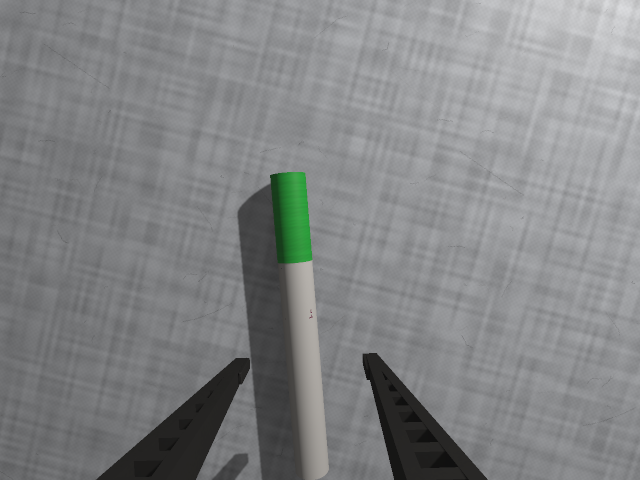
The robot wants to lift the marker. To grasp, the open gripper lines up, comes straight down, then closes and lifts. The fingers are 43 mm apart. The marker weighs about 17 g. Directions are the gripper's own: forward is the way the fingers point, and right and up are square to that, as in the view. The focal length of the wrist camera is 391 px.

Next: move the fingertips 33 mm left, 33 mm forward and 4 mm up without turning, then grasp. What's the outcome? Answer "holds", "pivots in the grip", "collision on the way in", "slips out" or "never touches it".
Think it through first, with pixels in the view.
Open fingertips: [193, 330] and [285, 327]
Their height above the table: 8 mm
Way in: a finger hits the marker at [295, 326].
Answer: collision on the way in
